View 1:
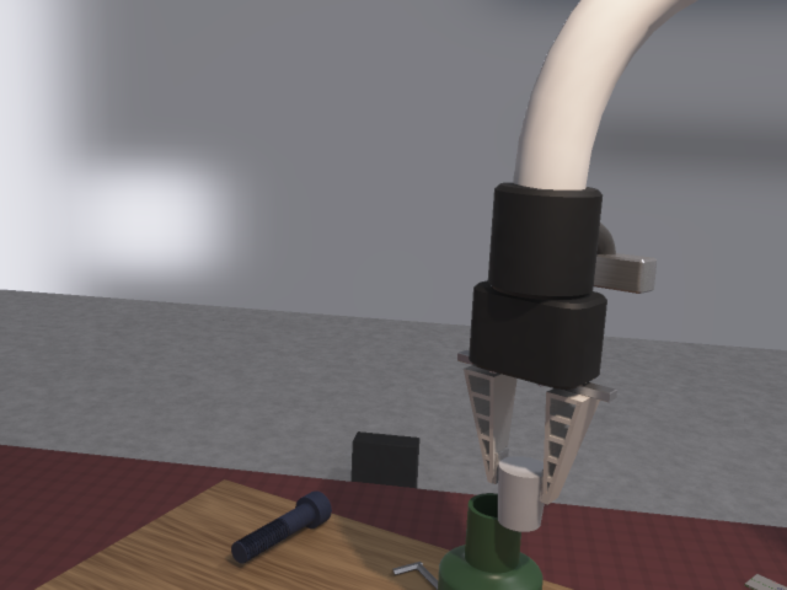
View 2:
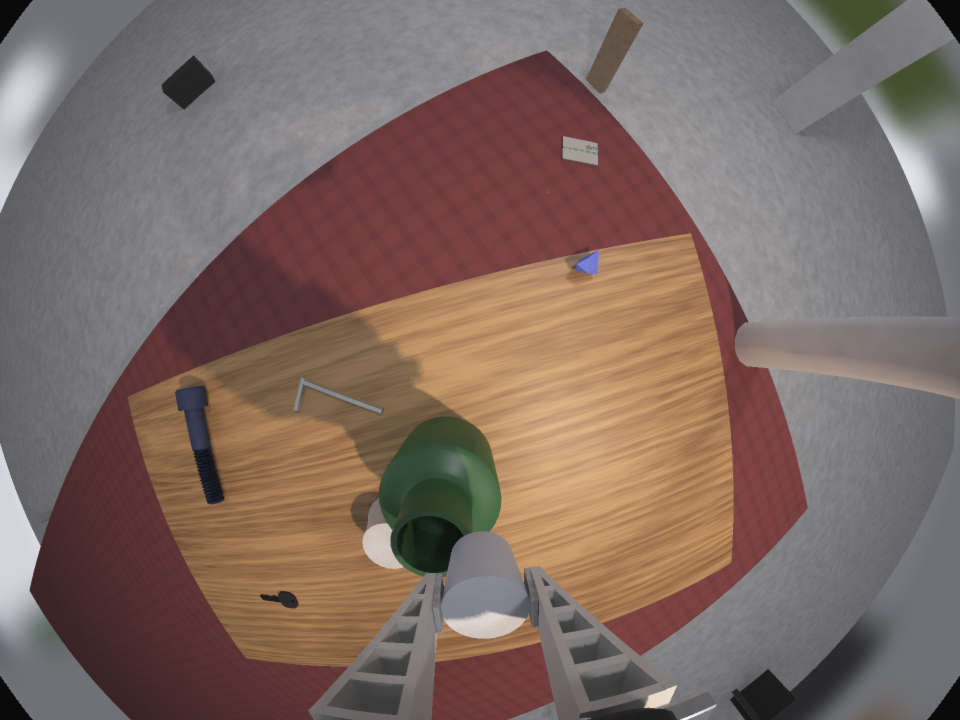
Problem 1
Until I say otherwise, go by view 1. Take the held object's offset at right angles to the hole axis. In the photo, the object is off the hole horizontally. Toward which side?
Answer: The right side

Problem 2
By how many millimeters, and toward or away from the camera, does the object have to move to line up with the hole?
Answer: 17.1 mm away from the camera.

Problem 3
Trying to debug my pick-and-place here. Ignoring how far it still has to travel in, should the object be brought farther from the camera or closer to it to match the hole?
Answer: Farther
